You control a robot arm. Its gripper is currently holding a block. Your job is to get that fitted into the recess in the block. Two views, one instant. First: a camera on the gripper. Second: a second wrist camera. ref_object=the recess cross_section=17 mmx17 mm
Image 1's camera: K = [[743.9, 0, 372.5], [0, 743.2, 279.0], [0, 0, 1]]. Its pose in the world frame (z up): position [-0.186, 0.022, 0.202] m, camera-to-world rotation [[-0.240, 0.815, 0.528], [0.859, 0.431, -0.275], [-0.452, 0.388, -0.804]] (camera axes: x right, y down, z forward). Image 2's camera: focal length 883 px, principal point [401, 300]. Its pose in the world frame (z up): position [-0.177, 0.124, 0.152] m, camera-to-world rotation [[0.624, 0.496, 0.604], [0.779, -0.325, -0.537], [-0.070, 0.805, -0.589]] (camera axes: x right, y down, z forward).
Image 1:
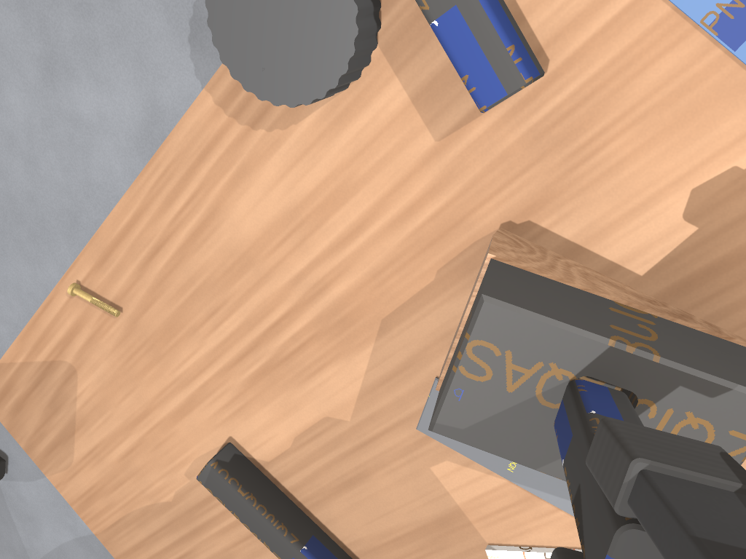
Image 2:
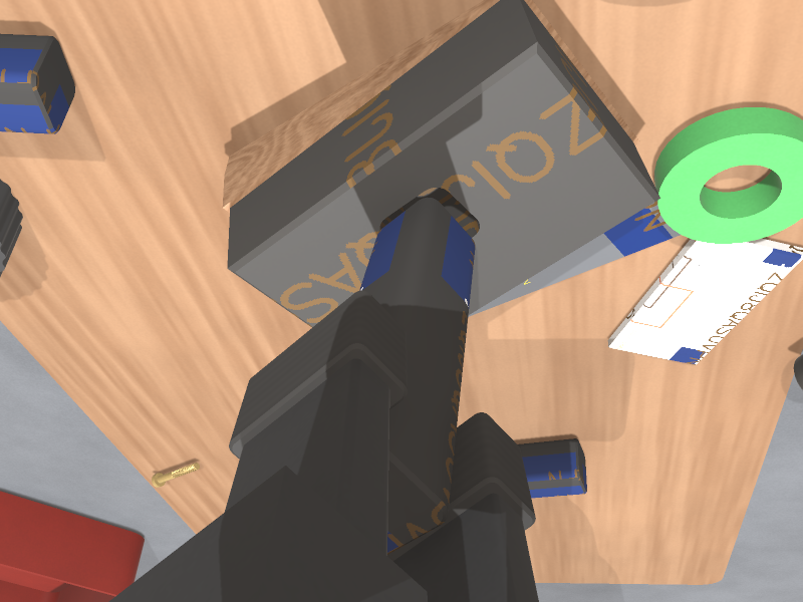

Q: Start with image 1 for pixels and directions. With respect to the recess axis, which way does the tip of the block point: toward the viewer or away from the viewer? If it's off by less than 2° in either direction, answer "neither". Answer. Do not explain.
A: away
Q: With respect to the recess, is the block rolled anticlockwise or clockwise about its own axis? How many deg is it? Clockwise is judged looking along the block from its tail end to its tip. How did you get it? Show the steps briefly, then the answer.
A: Across its tip, its midline runs from [562, 404] to [619, 421]
Matched to the recess, that would run from [563, 402] to [618, 423]
So it's rolled about 3° anticlockwise
Answer: anticlockwise, 3°
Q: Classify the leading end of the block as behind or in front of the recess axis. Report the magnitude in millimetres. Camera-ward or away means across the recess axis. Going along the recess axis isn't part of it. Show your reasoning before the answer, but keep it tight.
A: Image 1: tip at [590, 412], recess at [597, 407]
Image 2: tip at [426, 241], recess at [430, 227]
Let g be the gap along the axis, d the offset away from image 1's camera, and s the offset to the right in image 1
s ≈ -1.7 mm
In image 1 it looks 1.4 mm out along the axis: 0.61 g + 0.79 d + 0.01 s = 1.4
In image 2 it looks -1.4 mm across the axis (right is positive): 0.78 d + 0.62 s = -1.4
Solving: g = 2.9 mm, d = -0.4 mm
Answer: in front, 0.4 mm
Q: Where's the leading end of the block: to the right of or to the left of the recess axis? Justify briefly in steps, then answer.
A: Tip at [590, 412], recess at [597, 407]
Gap along the axis ≈ 2.8 mm
Pushed straight in, it lands at [590, 406]
Its miss has a component of 6.7 px to the left
Scale that way ≈ 3.94 px/mm
Offset = 6.7 / 3.94 = 1.7 mm
Answer: left
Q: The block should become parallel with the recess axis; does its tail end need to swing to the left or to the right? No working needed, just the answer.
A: left
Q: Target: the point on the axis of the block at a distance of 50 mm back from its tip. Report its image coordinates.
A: [623, 499]
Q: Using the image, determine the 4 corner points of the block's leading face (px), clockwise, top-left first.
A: [571, 377], [628, 395], [609, 447], [553, 430]
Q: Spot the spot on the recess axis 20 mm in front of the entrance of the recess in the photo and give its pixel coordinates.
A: [598, 459]
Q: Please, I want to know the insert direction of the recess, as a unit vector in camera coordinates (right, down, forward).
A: [0.25, -0.47, 0.84]
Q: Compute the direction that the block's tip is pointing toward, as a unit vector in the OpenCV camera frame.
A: [0.16, -0.17, 0.97]
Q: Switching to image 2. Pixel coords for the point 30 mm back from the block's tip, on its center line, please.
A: [410, 316]
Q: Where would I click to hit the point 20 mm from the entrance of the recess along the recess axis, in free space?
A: [443, 295]
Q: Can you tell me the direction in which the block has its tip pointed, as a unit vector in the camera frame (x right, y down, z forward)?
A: [0.12, -0.50, 0.86]
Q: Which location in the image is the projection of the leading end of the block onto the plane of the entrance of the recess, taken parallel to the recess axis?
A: [424, 232]
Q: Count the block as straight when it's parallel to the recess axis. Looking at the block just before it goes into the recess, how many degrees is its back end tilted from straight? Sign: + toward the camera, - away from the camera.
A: +17°
